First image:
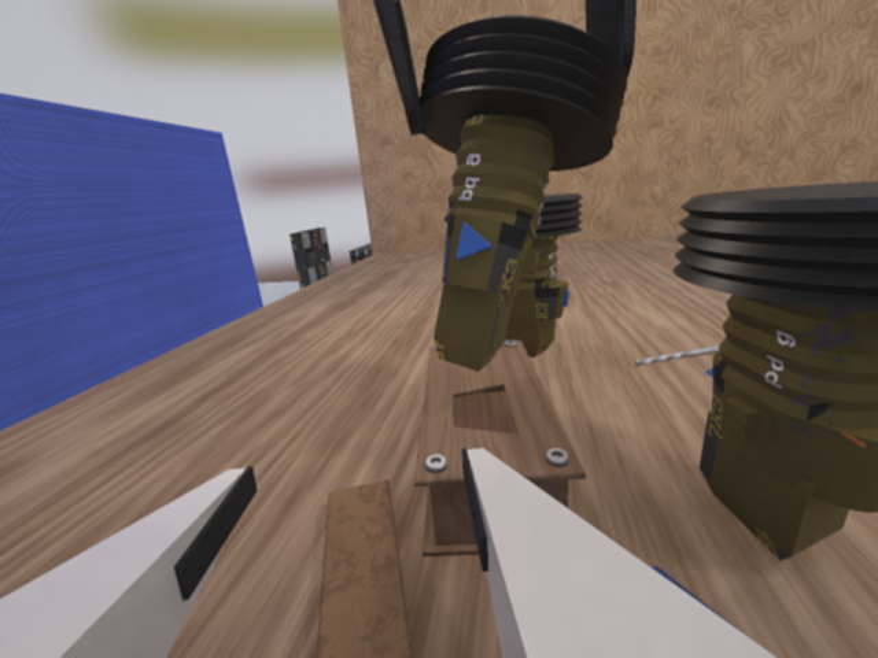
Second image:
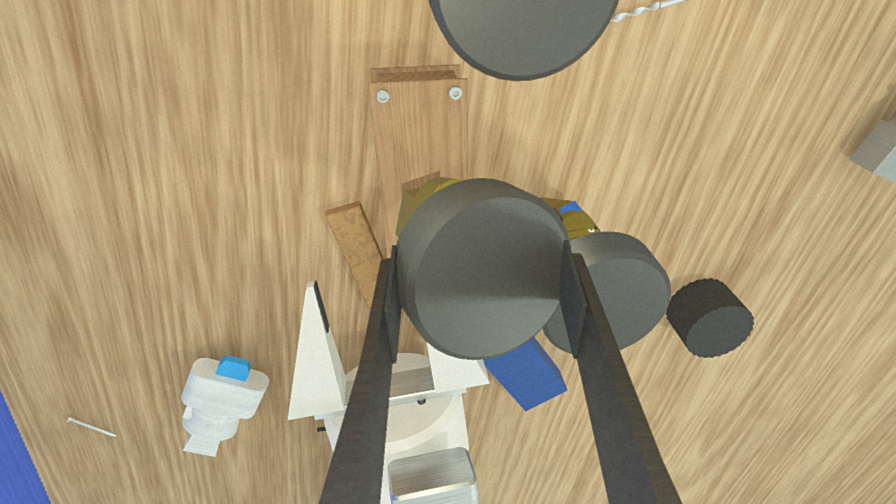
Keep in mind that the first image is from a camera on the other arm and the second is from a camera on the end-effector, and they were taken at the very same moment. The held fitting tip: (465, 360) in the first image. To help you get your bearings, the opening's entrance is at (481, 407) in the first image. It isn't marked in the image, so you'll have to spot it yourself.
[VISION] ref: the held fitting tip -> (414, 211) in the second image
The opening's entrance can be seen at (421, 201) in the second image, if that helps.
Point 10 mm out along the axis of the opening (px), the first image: (480, 380)
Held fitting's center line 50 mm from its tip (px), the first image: (497, 202)
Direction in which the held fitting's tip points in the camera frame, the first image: [-0.19, 0.97, 0.13]
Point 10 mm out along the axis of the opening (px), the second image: (423, 211)
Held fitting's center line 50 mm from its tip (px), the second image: (454, 245)
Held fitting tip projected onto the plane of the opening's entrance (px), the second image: (412, 195)
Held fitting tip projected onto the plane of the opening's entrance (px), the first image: (468, 403)

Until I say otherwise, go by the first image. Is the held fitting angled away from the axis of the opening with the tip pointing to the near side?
Yes

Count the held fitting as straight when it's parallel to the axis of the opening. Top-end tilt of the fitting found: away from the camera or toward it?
The top end is tilted 13° away from the camera.

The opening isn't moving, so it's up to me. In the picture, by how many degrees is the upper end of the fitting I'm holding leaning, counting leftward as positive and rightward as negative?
-15°

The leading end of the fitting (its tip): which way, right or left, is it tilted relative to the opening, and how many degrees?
Left, 15°

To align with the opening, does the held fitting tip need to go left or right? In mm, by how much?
Right, 4.4 mm

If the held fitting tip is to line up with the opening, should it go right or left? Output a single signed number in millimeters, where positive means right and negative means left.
4.4

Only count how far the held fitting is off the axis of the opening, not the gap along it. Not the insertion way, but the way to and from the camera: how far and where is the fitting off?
3.3 mm too far from the camera

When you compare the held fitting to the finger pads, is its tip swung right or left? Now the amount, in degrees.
Left, 21°

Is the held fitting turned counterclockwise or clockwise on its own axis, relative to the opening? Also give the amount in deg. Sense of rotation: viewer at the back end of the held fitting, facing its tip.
Clockwise, 17°
